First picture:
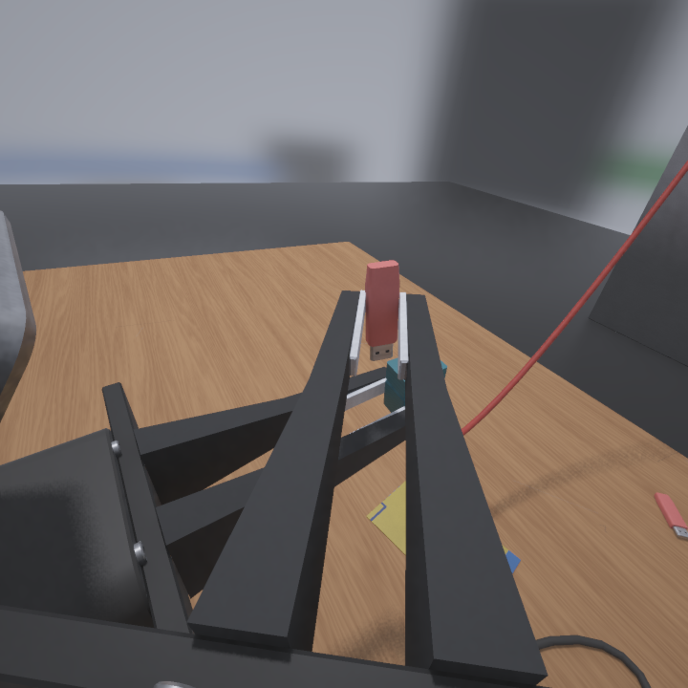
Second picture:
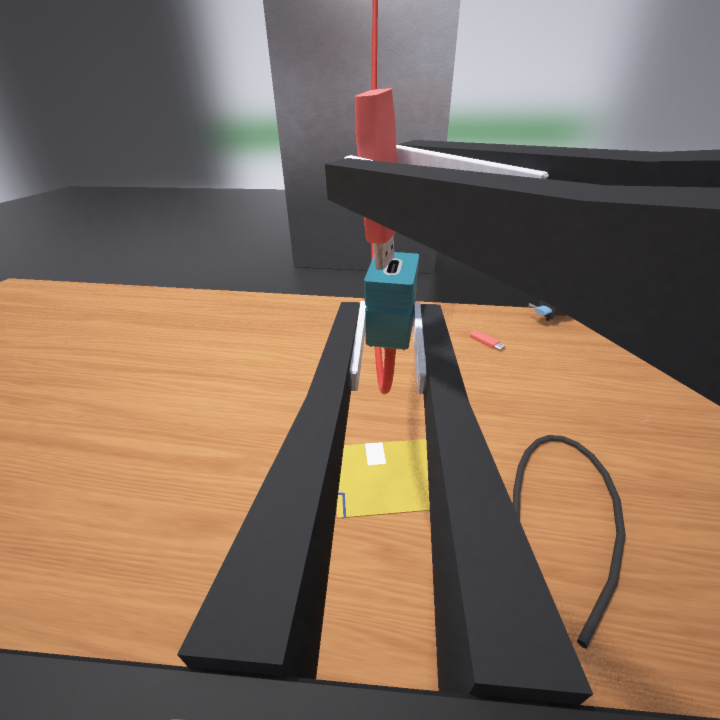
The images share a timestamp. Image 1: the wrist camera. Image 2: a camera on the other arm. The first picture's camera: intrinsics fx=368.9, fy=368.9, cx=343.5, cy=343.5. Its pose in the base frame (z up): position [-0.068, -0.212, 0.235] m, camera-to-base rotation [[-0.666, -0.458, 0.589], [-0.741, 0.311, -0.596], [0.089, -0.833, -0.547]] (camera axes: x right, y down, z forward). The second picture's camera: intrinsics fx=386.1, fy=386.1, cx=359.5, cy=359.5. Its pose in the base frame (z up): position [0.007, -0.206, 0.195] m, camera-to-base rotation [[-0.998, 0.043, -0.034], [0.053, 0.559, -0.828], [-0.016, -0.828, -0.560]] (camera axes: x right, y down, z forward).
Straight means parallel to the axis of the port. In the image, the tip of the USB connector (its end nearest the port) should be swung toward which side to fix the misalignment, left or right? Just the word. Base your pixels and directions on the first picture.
left
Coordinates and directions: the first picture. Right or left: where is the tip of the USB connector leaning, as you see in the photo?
right
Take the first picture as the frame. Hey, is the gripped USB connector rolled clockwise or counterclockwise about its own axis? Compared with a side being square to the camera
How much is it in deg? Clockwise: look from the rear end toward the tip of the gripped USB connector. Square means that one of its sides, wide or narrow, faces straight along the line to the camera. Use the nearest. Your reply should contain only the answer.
counterclockwise, 20°
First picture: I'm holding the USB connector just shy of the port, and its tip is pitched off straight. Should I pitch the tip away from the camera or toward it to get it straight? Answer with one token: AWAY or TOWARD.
AWAY
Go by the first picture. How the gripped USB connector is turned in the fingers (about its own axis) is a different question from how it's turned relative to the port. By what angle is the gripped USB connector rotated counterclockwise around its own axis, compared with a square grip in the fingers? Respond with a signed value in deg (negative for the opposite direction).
+21
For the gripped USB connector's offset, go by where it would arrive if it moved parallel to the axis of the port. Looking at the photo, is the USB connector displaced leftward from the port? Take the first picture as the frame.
Yes
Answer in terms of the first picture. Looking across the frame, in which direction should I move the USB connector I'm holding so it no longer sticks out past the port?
To the right.
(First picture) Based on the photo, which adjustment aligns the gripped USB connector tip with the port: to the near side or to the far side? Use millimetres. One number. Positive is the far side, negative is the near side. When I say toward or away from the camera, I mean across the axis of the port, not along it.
+10
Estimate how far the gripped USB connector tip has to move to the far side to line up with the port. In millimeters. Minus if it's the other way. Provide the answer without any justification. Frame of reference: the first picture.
+10
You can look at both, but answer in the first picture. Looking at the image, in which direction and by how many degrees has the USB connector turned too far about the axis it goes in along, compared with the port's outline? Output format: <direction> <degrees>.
clockwise 12
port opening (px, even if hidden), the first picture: [417, 364]
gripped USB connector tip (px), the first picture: [381, 358]
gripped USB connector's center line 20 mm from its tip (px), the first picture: [382, 306]
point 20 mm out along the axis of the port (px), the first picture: [423, 320]
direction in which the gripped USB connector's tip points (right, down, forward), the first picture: [0.04, 0.84, 0.54]
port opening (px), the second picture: [392, 266]
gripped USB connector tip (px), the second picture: [385, 262]
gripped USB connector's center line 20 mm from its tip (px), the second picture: [379, 174]
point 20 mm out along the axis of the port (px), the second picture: [395, 195]
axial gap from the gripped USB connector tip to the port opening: 9 mm
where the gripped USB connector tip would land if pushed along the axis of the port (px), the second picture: [384, 296]
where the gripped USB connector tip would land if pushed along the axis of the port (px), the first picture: [379, 378]
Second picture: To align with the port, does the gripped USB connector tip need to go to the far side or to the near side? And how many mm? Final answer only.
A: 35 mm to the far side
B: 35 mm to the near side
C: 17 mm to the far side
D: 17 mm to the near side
C
